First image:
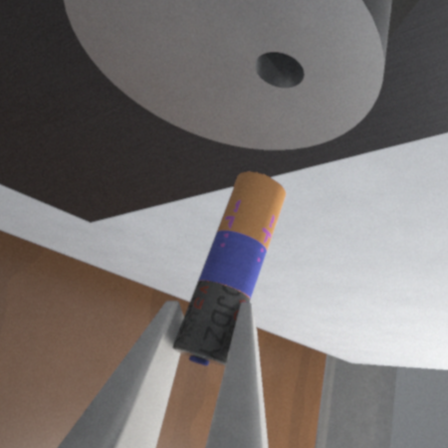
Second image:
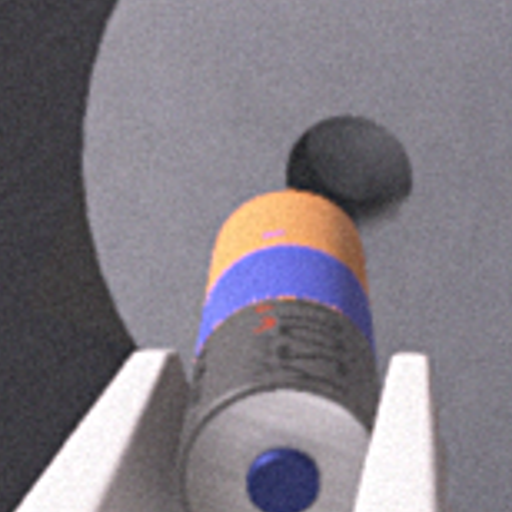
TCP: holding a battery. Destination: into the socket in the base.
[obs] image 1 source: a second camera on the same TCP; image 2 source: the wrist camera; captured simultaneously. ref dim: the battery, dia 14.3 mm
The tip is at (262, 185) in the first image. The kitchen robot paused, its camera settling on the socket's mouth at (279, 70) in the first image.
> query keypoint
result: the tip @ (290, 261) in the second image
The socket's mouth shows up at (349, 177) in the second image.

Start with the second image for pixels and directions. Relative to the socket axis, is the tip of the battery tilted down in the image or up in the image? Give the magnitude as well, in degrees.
2 deg up

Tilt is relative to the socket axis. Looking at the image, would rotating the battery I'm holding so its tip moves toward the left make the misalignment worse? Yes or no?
Yes

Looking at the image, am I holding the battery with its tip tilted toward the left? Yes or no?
Yes

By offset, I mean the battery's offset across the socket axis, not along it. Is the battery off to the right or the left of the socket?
It's off to the left.

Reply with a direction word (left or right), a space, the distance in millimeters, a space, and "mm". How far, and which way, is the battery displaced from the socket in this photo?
left 1.2 mm
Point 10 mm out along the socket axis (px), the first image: (274, 98)
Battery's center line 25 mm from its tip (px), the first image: (233, 266)
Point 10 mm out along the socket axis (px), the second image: (339, 196)
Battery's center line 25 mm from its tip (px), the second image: (287, 350)
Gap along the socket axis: 39.0 mm
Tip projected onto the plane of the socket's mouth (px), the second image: (338, 174)
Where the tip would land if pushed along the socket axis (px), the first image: (283, 72)
